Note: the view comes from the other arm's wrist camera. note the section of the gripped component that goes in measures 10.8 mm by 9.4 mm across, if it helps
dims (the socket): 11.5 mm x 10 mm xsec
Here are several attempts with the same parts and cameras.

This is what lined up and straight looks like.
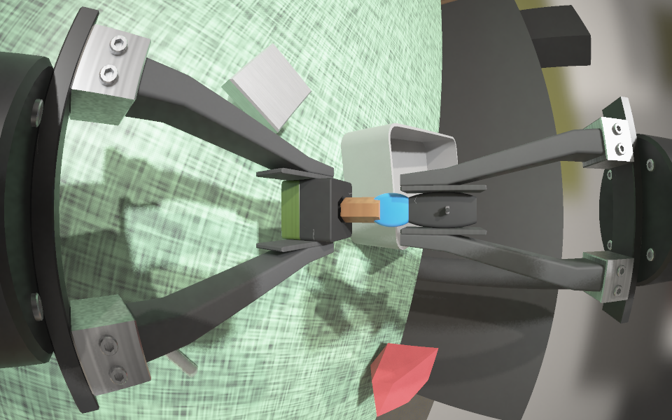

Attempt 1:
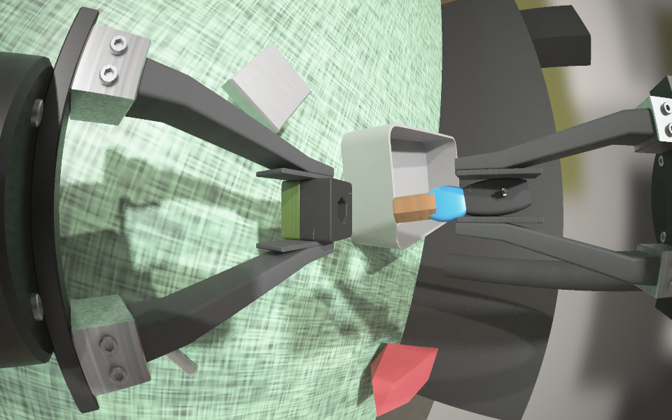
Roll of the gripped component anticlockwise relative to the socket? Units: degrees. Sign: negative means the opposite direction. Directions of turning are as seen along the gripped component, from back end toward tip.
-16
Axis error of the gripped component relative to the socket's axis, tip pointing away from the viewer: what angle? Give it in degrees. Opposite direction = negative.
-2
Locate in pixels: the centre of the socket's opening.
[342, 209]
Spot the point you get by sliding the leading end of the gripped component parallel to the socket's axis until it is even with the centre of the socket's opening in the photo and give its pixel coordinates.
[341, 210]
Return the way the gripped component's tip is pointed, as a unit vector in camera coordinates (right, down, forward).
[-0.92, 0.12, 0.38]

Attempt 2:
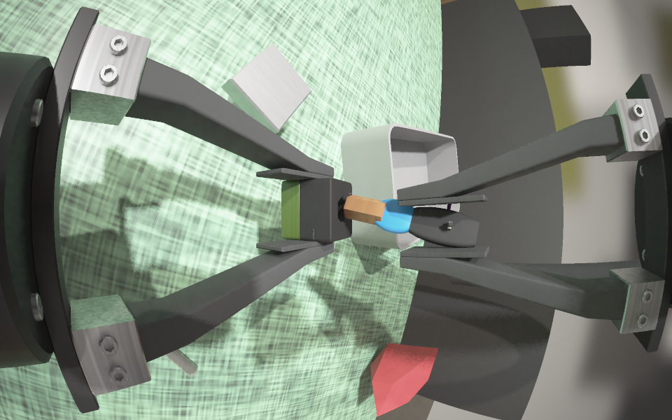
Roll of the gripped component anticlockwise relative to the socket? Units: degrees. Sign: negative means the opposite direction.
-18
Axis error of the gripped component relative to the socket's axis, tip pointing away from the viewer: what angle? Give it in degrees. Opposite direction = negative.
0
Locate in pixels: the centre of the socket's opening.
[342, 209]
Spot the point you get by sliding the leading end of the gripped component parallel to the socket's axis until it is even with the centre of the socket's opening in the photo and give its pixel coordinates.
[342, 206]
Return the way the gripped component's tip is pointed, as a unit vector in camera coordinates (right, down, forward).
[-0.90, -0.21, 0.39]

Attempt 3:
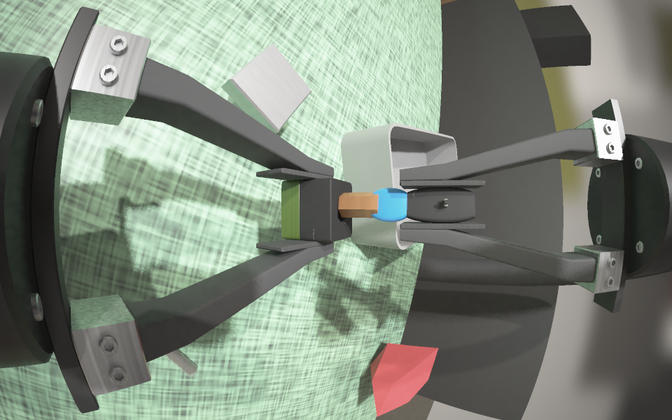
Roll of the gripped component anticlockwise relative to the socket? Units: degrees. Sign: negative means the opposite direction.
-10
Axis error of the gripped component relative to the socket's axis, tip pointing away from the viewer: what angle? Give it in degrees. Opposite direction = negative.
-2
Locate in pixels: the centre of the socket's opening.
[342, 209]
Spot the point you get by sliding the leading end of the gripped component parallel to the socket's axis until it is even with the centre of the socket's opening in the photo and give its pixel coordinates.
[341, 205]
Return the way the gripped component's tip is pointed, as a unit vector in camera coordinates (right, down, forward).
[-0.93, -0.01, 0.37]

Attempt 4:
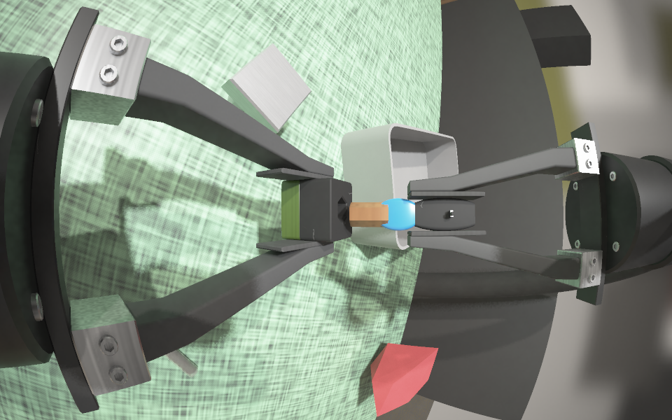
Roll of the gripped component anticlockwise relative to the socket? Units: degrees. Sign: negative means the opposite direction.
-4
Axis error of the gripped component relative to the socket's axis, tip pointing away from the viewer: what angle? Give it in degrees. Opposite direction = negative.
-13
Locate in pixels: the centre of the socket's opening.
[342, 209]
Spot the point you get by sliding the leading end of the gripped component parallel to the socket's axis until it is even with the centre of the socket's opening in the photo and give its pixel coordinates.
[344, 214]
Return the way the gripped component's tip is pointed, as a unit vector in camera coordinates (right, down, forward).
[-0.98, 0.00, 0.19]

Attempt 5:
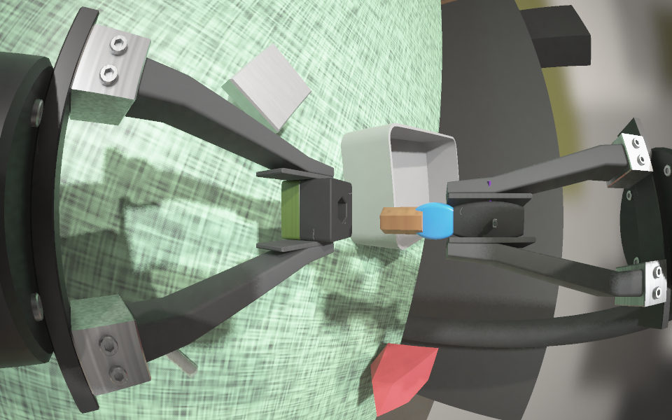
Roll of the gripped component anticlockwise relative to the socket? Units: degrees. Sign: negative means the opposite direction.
7
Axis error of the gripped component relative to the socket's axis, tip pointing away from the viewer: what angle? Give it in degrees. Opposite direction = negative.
5
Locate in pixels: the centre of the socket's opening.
[342, 209]
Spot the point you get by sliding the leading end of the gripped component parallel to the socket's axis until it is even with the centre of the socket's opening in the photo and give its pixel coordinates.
[340, 219]
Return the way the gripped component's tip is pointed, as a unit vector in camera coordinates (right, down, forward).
[-0.88, 0.00, 0.48]

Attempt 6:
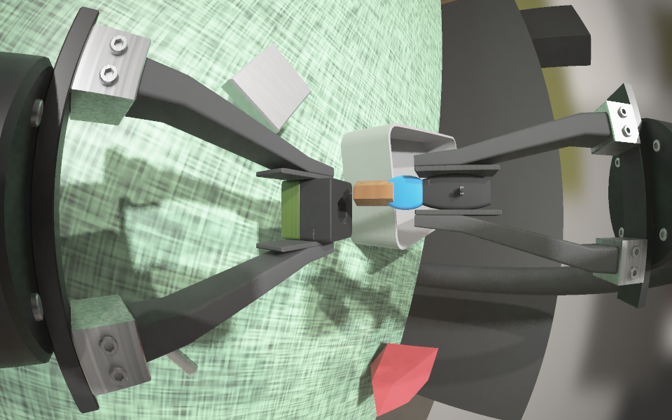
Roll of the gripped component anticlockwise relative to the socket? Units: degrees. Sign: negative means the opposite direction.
-3
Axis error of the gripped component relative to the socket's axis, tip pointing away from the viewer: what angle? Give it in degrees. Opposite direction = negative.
0
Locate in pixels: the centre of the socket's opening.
[342, 209]
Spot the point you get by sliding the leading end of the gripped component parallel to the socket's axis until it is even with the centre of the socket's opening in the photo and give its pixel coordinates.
[342, 194]
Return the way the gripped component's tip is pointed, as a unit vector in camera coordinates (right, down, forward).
[-0.91, 0.00, 0.40]

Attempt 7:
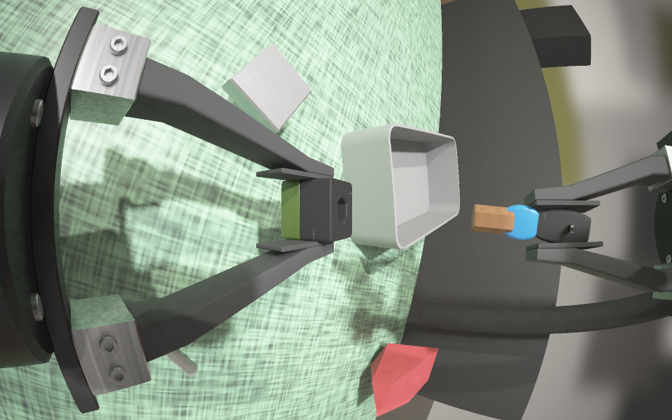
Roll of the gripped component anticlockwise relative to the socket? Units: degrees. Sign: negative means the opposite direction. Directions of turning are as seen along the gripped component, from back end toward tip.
5
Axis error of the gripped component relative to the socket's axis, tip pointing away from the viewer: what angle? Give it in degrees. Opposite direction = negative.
0
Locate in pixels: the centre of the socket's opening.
[342, 209]
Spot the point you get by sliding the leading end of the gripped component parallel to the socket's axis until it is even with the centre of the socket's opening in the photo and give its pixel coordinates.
[345, 216]
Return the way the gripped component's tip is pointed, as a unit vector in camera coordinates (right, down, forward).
[-0.91, -0.09, 0.40]
